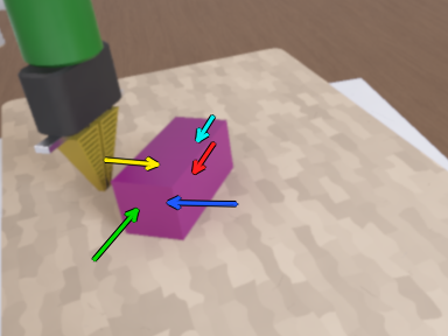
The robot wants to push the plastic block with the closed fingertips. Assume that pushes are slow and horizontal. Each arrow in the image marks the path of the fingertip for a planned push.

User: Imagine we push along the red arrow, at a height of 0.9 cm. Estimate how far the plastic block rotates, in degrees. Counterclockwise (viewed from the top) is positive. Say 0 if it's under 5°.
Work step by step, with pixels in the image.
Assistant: The push goes from (213, 143) to (194, 172).
In the image, it goes mostly down.
The center of mass is at (179, 173). Projected to the push's height, it's at (182, 189).
The push's line passes through the center of mass.
Pushing down, through the center of mass, slides it with almost no turn.
Answer: 0
